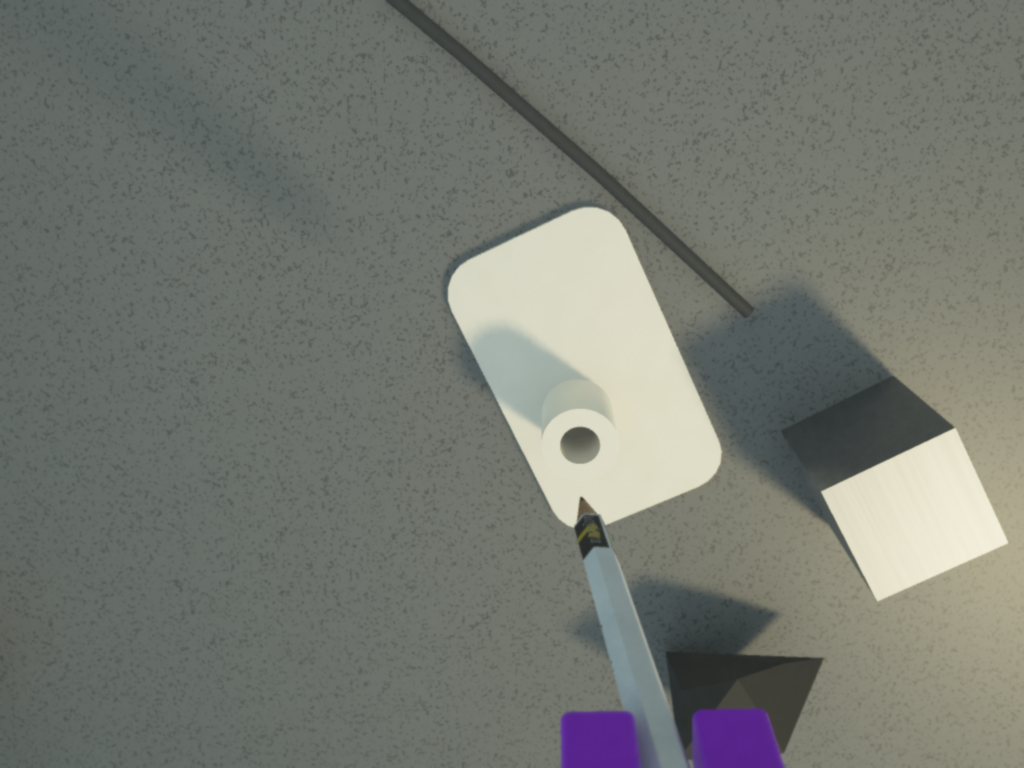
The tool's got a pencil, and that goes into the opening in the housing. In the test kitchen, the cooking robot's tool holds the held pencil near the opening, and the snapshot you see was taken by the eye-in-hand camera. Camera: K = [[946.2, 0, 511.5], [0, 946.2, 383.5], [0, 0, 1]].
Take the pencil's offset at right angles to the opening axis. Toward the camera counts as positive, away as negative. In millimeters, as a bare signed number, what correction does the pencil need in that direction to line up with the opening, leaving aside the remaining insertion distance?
-3.9
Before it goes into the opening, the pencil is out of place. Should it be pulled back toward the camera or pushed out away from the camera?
Pushed out
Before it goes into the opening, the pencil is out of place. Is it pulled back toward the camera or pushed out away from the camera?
Pulled back
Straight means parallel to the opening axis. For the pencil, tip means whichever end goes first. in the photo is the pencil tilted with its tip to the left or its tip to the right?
left
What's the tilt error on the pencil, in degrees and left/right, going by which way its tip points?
5° left
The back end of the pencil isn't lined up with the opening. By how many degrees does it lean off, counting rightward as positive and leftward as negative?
+5°
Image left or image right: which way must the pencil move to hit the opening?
Image right
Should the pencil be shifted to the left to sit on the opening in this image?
No
